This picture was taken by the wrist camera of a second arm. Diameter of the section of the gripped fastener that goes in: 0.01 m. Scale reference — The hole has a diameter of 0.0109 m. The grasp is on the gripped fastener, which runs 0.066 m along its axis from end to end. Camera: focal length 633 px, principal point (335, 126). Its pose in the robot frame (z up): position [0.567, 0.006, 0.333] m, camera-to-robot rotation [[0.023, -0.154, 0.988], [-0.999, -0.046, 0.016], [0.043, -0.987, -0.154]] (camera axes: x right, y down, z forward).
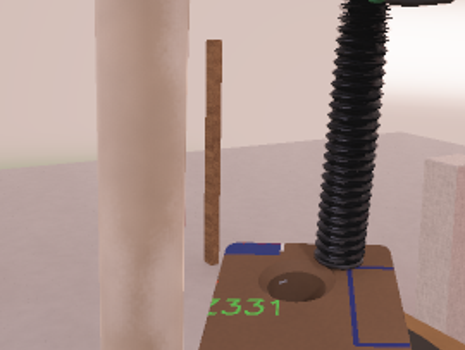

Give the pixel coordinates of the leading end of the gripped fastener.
(338, 259)
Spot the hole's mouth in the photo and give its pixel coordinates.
(297, 279)
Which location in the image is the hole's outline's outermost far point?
(298, 264)
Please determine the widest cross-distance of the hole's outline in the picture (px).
59
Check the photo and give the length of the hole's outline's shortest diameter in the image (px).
32
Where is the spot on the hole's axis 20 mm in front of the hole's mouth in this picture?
(298, 179)
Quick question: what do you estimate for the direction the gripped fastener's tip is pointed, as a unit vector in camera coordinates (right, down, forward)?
[-0.10, 0.96, 0.25]
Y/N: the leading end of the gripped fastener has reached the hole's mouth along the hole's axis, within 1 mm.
Yes
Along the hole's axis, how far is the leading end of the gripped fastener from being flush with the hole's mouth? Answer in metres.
0.0006 m
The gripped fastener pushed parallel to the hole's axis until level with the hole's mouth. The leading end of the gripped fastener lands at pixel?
(338, 261)
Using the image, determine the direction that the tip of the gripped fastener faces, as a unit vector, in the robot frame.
[0.09, 0.06, -0.99]
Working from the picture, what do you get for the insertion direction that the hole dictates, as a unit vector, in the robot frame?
[0.17, 0.00, -0.99]
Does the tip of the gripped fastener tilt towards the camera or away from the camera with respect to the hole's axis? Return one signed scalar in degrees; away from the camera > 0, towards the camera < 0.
-4
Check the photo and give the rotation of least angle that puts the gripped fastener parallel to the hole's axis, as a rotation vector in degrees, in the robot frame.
[-4, -4, -1]
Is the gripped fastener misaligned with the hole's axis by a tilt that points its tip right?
No
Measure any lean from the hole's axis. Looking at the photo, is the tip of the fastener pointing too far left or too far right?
It's pointing too far left.
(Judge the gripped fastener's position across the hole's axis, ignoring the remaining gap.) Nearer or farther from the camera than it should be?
farther
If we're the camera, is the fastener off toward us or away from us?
away from us
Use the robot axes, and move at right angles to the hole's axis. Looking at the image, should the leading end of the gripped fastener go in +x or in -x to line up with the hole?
-x
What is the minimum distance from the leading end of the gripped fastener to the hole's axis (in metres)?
0.0102
